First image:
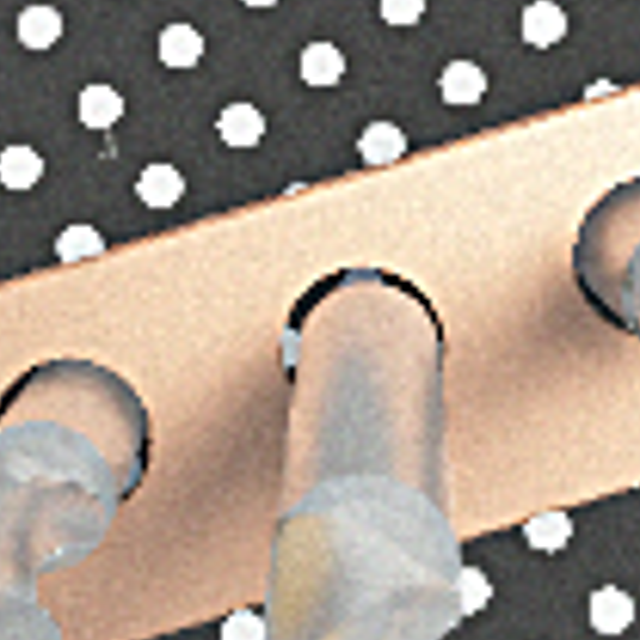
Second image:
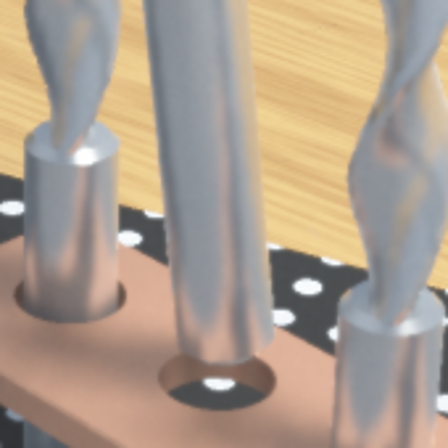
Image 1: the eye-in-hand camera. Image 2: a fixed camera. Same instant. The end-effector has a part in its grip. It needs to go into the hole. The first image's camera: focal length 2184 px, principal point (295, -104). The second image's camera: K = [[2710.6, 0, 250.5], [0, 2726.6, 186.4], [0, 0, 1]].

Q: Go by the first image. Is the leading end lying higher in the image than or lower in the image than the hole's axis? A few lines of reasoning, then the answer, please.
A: Leading end at (369, 348), hole at (362, 348)
Gap along the axis ≈ 5.4 mm
Pushed straight in, it lands at (367, 338)
Its miss has a component of 9.4 px toward the top of the picture
Scale that way ≈ 10.47 px/mm
Offset = 9.4 / 10.47 = 0.9 mm
Final answer: Higher

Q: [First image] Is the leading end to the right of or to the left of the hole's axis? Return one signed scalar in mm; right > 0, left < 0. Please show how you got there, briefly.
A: Leading end at (369, 348), hole at (362, 348)
Gap along the axis ≈ 5.4 mm
Pushed straight in, it lands at (367, 338)
Its miss has a component of 4.8 px right
Scale that way ≈ 10.49 px/mm
Offset = 4.8 / 10.49 = 0.5 mm
Final answer: +0.5

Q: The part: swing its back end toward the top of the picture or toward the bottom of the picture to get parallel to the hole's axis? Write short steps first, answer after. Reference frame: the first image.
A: Leading end at (369, 348)
50 mm back along its center line: (365, 542)
If it were straight, that would be at (386, 463)
The difference has a component of 79.4 px toward the bottom of the picture
At about 14.3 px/mm, that's 79.4 / 14.3 = 5.6 mm
Its back end leans asin(5.6 / 50) = 6° that way, so its leading end points toward the top of the picture
Final answer: Up

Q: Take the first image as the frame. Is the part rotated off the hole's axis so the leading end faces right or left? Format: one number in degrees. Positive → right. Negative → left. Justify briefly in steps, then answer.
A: Leading end at (369, 348)
50 mm back along its center line: (365, 542)
If it were straight, that would be at (386, 463)
The difference has a component of 21.3 px left
At about 14.28 px/mm, that's 21.3 / 14.28 = 1.5 mm
Its back end leans asin(1.5 / 50) = 2° that way, so its leading end points right
Final answer: +2
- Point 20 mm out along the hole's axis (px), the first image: (367, 385)
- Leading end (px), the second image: (226, 343)
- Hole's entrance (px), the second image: (217, 378)
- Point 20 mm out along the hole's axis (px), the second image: (222, 245)
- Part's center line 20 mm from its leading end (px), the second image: (214, 210)
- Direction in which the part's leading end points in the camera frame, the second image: [0.07, 0.87, 0.48]
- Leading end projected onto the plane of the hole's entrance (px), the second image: (225, 378)

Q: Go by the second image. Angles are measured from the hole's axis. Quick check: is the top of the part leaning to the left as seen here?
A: Yes.

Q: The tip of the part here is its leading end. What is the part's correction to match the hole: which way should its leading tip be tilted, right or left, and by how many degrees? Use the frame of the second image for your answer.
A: Left, 6 degrees
